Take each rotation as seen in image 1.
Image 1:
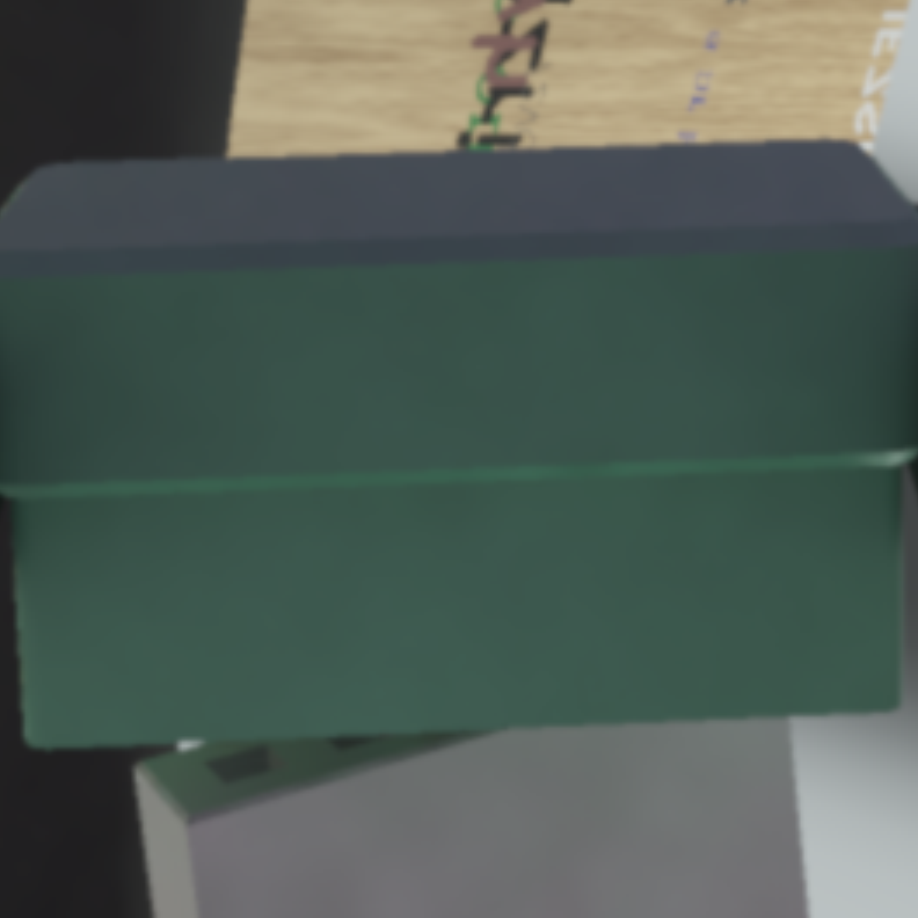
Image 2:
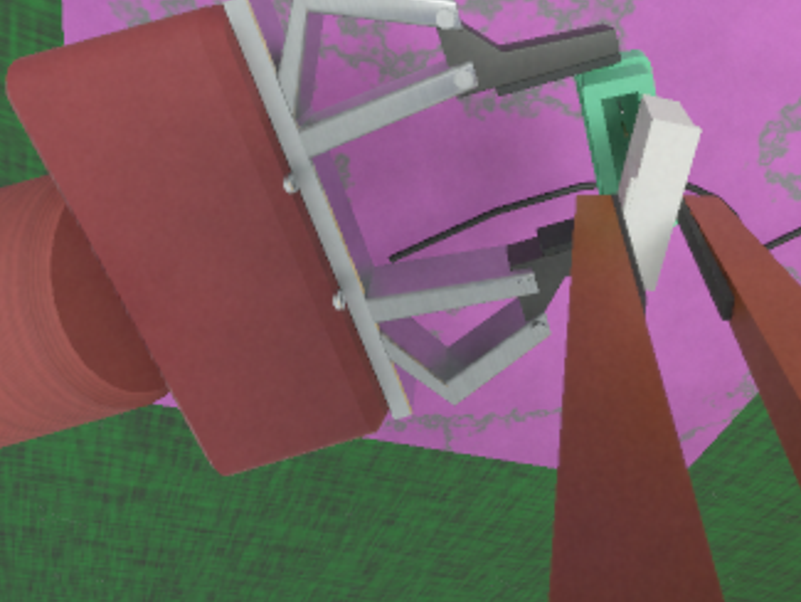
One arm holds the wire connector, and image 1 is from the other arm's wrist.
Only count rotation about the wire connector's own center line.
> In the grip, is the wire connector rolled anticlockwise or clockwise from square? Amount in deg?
Anticlockwise, 11.2°
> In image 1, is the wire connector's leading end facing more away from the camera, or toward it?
Toward
